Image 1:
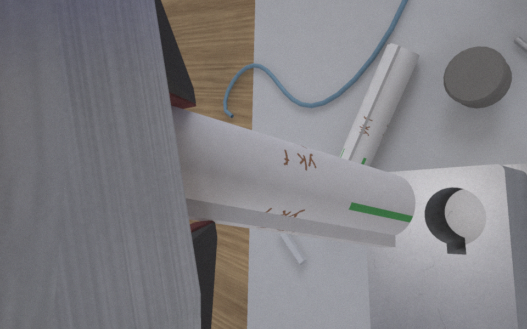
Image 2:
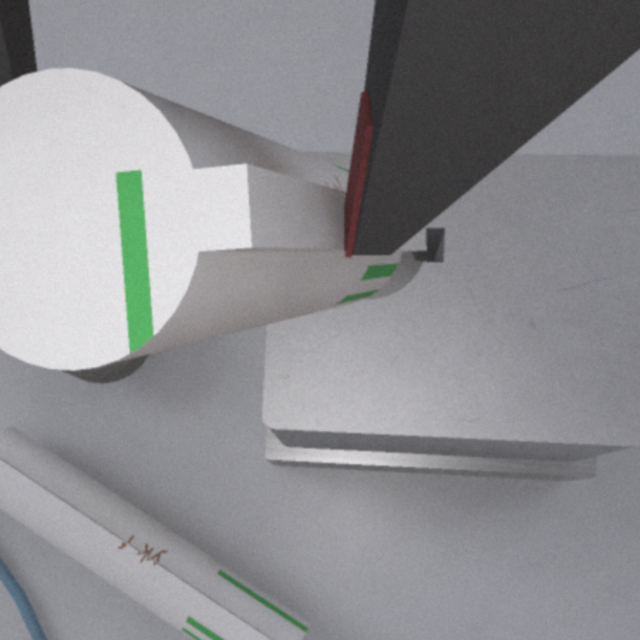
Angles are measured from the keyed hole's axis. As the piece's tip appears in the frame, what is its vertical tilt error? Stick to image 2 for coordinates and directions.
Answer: Tip tilted up
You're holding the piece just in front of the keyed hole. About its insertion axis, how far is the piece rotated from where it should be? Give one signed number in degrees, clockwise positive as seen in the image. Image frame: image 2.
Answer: -4°
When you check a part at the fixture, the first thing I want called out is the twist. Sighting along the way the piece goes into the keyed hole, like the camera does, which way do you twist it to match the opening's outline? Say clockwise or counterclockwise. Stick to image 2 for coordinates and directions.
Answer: clockwise
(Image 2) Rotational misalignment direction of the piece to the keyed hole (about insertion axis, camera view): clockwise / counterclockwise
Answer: counterclockwise
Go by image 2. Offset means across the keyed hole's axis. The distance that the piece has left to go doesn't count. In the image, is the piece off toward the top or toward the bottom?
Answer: Bottom
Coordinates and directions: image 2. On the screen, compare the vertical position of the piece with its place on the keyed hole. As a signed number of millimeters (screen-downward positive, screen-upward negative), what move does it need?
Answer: -9.5 mm
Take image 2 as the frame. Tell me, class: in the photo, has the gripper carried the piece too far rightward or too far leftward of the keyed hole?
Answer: It has carried it too far leftward.
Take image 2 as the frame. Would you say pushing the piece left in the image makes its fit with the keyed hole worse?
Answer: Yes
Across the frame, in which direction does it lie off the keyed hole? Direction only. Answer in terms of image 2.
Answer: left
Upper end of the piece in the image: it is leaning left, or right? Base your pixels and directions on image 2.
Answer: left
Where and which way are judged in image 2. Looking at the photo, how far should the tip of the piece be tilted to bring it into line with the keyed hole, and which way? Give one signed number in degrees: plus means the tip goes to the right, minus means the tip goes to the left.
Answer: -11°
